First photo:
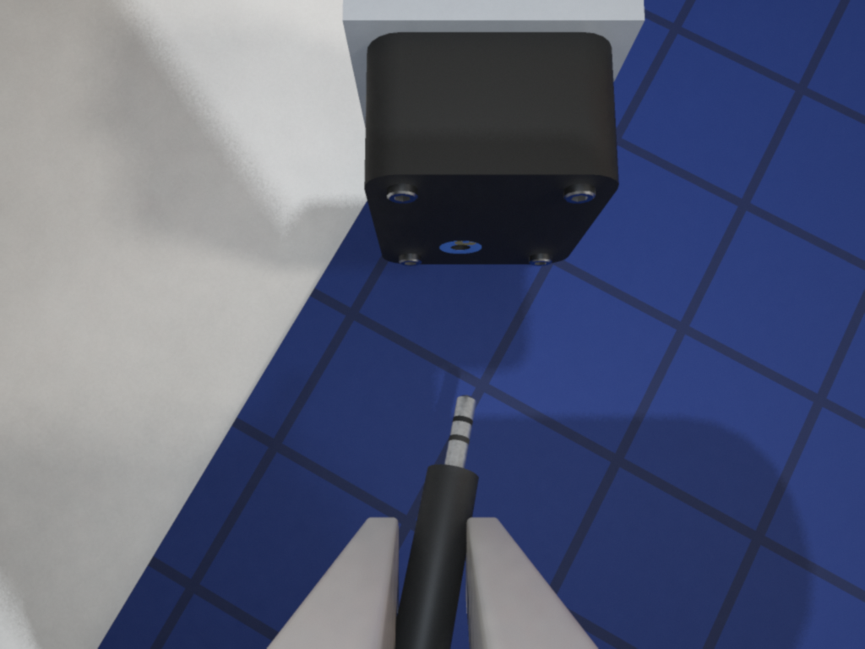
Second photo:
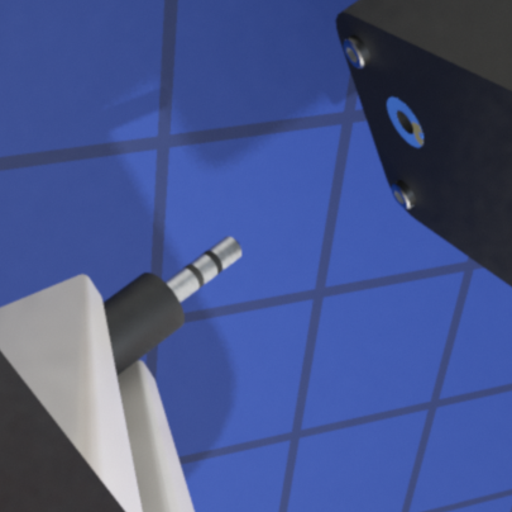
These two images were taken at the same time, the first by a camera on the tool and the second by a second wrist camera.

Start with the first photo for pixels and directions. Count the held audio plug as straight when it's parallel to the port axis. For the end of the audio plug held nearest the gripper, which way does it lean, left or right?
left
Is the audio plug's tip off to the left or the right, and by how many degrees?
The right, 10°
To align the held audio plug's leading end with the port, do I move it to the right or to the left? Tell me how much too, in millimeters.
left, 1.0 mm
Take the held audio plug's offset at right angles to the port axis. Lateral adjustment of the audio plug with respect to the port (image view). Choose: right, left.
Left
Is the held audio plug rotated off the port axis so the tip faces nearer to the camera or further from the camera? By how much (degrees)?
further, 19°
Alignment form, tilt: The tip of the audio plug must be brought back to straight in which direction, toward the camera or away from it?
The tip must be brought back 19° toward the camera.
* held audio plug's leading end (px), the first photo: (467, 397)
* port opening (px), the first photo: (460, 247)
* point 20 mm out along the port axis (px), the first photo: (461, 353)
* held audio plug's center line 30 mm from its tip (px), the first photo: (434, 571)
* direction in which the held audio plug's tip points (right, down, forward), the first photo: [0.19, -0.86, 0.48]
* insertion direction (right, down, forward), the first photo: [0.00, -0.98, 0.18]
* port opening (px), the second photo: (405, 122)
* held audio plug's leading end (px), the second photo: (235, 245)
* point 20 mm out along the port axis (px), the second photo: (280, 207)
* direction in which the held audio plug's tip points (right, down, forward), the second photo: [0.76, -0.58, 0.30]
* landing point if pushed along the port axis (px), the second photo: (407, 128)
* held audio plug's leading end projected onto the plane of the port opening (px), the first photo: (465, 247)
